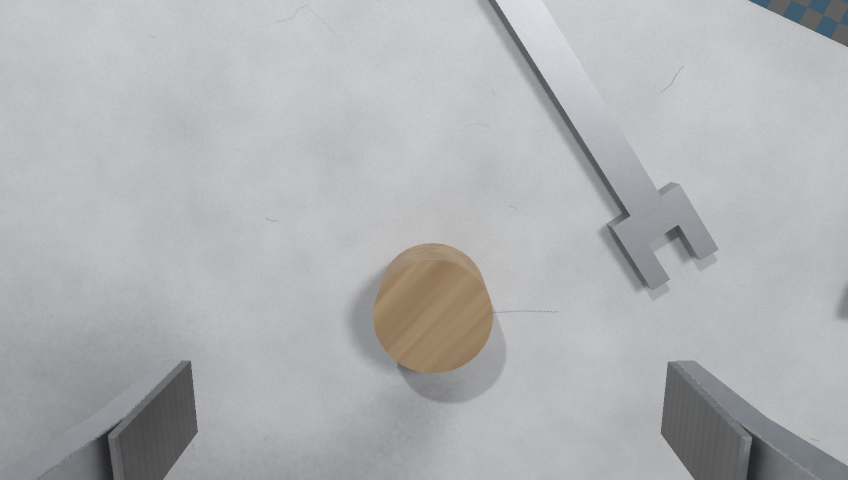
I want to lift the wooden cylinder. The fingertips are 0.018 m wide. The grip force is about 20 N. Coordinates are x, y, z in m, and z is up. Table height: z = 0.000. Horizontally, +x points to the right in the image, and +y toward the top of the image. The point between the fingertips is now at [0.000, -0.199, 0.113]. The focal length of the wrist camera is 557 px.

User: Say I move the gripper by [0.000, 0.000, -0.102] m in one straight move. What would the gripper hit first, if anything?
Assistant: Nothing

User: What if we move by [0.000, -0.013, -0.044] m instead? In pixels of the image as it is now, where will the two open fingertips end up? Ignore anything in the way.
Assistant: [256, 364] and [601, 365]

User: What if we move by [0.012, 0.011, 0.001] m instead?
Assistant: [240, 353] and [723, 354]

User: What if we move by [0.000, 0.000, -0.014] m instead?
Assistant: [217, 369] and [640, 370]

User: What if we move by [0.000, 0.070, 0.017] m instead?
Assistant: [118, 72] and [742, 71]

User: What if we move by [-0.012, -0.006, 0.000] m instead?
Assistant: [145, 420] and [608, 421]

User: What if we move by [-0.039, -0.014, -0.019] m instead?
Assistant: [83, 409] and [481, 410]

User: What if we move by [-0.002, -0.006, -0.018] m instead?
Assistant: [217, 385] and [625, 386]

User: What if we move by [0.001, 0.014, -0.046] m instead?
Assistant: [256, 280] and [609, 280]
